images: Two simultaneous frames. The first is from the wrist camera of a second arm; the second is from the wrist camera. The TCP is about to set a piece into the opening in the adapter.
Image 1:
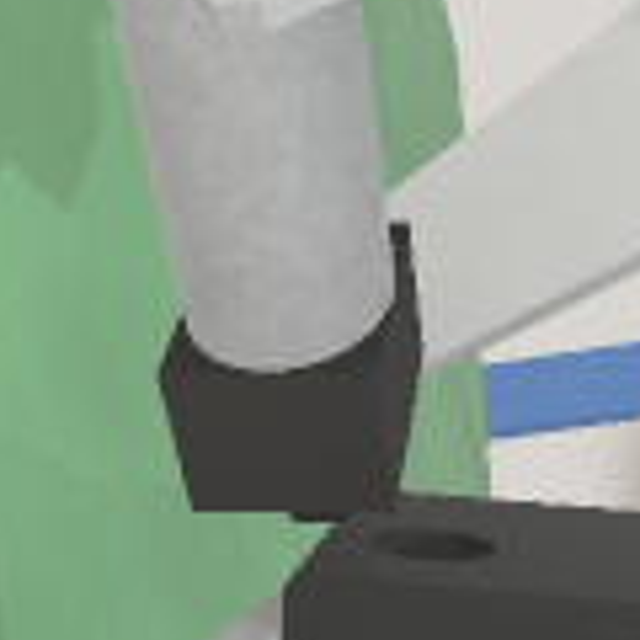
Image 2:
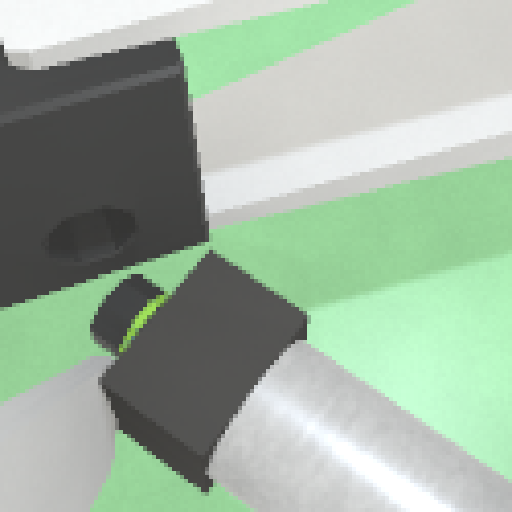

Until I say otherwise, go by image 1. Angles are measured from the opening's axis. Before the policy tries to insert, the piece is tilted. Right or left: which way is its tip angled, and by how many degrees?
Right, 9 degrees

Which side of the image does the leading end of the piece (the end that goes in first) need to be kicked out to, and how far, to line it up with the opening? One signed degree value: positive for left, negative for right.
9°

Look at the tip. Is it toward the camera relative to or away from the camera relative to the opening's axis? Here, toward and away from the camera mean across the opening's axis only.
Away

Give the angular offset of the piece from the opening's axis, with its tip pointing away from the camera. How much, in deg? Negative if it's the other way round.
33

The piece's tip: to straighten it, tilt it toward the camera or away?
Toward, by 33°.
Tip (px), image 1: (325, 488)
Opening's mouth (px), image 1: (433, 544)
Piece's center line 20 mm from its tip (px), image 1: (290, 291)
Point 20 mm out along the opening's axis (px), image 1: (450, 297)
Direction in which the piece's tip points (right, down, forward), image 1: [0.05, 0.81, 0.58]
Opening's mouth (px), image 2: (92, 237)
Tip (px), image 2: (114, 305)
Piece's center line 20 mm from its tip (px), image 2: (258, 407)
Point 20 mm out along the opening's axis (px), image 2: (144, 403)
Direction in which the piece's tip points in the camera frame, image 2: [-0.83, -0.51, 0.23]
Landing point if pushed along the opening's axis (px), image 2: (105, 276)
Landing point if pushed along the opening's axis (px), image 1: (322, 535)
